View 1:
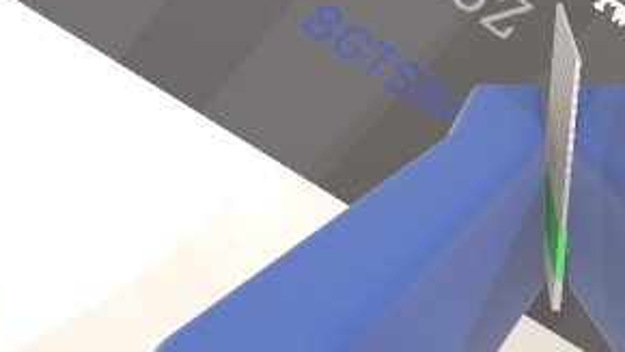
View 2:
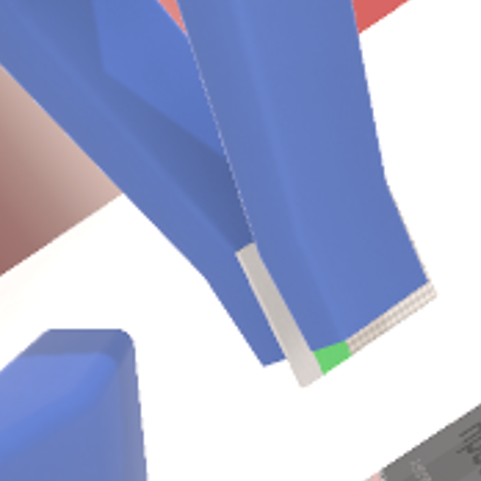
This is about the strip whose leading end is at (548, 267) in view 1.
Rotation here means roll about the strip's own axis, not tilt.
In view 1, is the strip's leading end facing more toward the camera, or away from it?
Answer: Away
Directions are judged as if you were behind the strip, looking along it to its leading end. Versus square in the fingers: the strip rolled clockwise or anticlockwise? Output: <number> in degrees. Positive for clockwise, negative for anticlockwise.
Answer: -5
